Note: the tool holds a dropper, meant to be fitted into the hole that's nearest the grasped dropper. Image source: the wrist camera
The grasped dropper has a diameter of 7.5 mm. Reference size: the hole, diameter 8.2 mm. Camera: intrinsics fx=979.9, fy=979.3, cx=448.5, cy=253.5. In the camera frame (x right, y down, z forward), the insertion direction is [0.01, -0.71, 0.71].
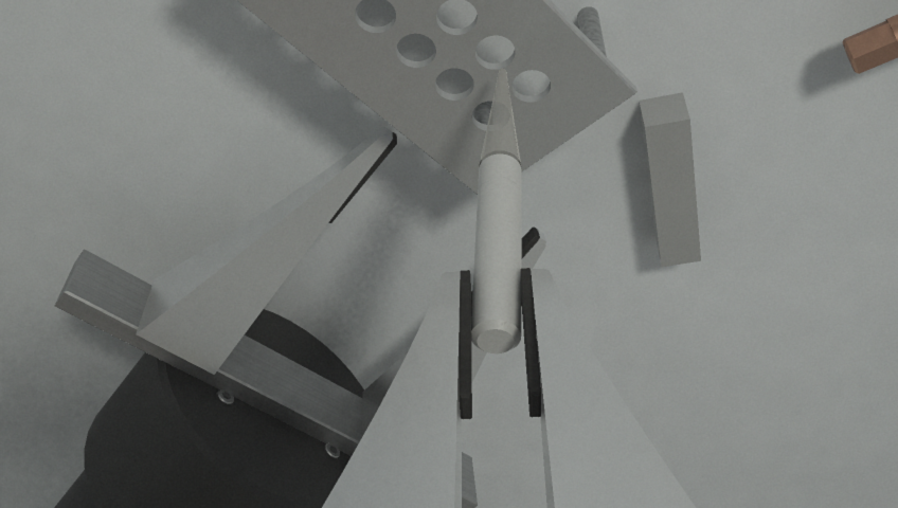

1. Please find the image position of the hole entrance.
[495, 52]

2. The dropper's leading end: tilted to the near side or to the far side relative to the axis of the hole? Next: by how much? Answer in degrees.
Far side, 1 degree

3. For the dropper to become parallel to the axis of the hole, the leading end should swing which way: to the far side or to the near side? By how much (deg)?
Near side, 1 degree

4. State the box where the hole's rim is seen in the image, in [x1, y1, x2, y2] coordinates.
[475, 35, 515, 69]

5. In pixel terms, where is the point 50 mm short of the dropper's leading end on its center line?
[498, 242]

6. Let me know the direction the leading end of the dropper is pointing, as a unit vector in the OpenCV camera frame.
[0.05, -0.69, 0.72]

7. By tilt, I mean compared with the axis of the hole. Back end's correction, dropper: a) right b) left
a

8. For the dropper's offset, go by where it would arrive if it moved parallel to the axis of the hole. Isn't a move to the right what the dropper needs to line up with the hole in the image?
No

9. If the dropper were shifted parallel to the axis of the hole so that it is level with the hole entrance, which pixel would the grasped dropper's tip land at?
[501, 52]
